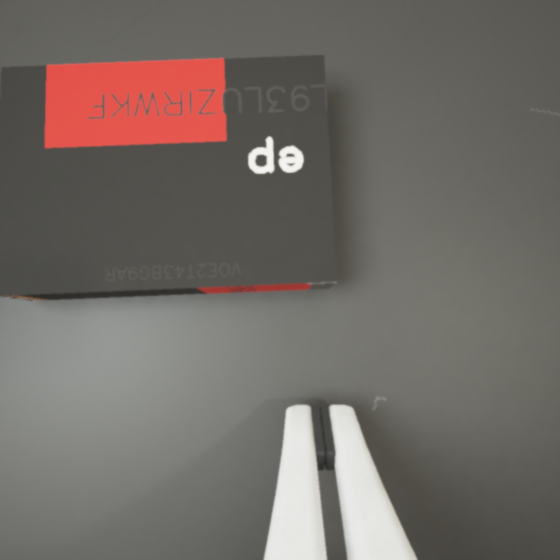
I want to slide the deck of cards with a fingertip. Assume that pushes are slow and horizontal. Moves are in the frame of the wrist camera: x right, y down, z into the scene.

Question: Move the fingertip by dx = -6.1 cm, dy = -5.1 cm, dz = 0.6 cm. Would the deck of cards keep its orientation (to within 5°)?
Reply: No.

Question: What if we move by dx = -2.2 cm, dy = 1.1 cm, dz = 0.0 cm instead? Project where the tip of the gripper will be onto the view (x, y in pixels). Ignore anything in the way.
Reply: (231, 454)
